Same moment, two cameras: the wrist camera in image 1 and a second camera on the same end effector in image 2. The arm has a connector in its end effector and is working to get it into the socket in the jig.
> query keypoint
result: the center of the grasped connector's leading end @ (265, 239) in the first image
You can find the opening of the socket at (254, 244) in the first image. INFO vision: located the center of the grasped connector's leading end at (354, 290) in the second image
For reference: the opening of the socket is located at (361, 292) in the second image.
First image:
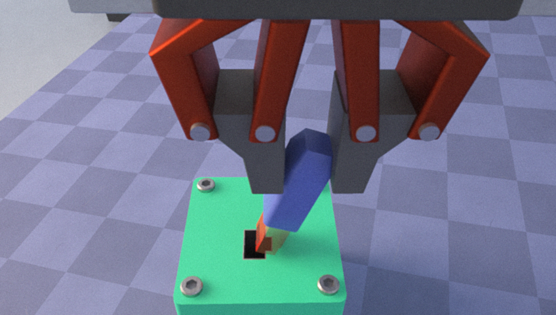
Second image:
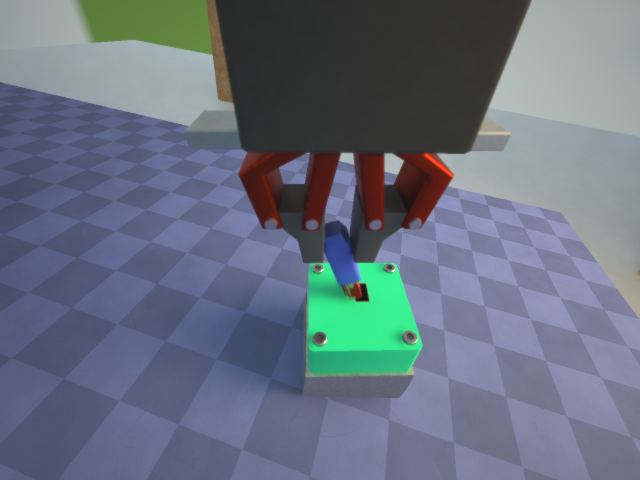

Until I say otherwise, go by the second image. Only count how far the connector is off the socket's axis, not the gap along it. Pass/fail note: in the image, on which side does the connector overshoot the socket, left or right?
Left
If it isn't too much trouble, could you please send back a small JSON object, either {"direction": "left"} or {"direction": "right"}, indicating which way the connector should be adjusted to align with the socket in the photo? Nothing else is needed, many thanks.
{"direction": "right"}
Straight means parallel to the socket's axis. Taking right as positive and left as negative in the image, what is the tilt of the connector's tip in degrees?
18°
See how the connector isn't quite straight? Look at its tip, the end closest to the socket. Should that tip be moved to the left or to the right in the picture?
Left
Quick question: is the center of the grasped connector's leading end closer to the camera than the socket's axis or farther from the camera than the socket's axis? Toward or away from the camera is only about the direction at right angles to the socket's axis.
closer
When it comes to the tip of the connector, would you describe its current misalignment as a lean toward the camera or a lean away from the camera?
Away
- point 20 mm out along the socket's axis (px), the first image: (253, 205)
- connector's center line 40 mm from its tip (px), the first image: (309, 157)
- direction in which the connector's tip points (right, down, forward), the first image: [-0.34, 0.71, 0.62]
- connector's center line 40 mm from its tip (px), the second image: (335, 238)
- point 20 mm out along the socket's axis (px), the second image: (365, 267)
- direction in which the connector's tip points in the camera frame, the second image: [0.30, 0.71, 0.63]
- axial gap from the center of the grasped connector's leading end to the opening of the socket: 1.8 mm
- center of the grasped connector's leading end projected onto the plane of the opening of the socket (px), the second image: (354, 292)
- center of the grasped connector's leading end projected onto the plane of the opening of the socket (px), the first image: (265, 243)
